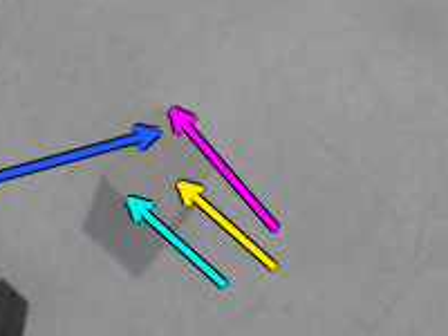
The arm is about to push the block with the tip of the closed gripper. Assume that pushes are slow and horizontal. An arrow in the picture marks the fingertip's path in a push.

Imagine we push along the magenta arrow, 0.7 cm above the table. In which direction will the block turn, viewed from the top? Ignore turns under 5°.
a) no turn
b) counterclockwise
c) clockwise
b
